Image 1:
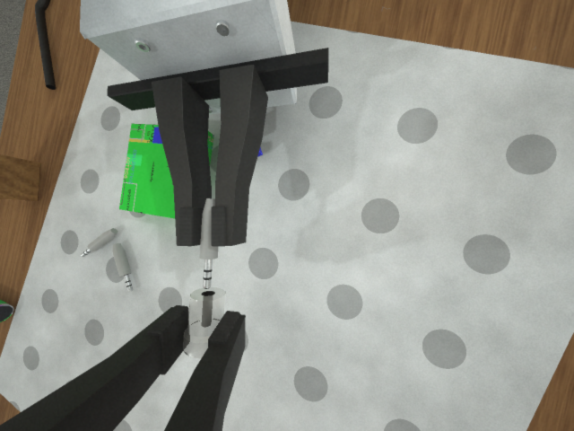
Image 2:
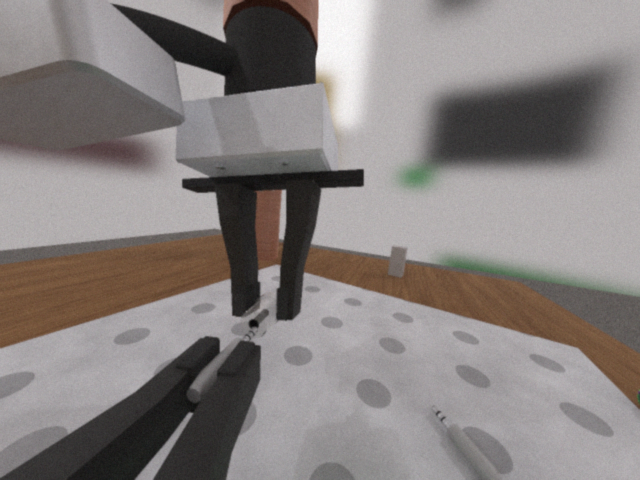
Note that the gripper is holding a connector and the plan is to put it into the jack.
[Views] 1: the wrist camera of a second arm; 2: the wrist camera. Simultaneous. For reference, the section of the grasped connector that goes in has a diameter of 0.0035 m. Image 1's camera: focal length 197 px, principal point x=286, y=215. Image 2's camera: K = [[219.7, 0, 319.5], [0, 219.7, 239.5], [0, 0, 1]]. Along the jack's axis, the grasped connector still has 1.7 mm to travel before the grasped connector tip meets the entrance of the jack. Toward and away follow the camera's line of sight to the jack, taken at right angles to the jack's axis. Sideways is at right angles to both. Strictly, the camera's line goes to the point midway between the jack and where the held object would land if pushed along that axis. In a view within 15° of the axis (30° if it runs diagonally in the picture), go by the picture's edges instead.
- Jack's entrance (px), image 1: x=208, y=293
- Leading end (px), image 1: x=206, y=287
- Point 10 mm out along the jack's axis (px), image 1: x=209, y=271
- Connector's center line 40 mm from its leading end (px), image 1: x=212, y=200
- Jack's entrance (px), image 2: x=253, y=324
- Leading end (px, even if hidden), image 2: x=255, y=329
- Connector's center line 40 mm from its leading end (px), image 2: x=195, y=393
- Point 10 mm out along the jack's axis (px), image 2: x=243, y=335
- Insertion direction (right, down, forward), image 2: [0.20, -0.12, 0.97]
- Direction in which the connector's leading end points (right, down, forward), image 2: [0.20, -0.12, 0.97]
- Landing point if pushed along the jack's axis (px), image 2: x=256, y=327
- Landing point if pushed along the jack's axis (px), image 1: x=206, y=291

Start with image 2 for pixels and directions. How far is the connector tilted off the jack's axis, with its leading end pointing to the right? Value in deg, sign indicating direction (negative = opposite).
0.0

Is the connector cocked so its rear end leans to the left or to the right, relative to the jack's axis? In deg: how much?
0.0 degrees
